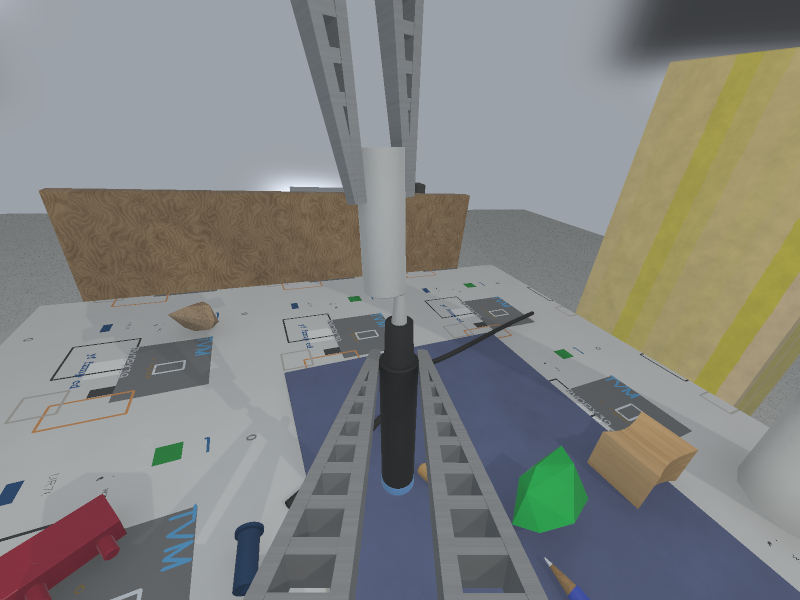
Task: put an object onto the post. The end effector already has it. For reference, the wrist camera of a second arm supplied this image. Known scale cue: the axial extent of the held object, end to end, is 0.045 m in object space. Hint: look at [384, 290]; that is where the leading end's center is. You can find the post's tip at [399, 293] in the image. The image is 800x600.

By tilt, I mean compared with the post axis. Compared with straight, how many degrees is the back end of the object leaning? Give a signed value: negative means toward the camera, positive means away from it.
+3°
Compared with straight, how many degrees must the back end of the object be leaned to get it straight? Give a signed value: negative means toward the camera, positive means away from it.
-3°
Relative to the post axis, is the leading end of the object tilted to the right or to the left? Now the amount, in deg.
right, 1°
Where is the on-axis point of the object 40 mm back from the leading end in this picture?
[380, 164]
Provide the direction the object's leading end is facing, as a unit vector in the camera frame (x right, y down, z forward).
[0.01, 0.91, 0.42]
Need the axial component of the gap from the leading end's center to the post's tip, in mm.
1.0 mm
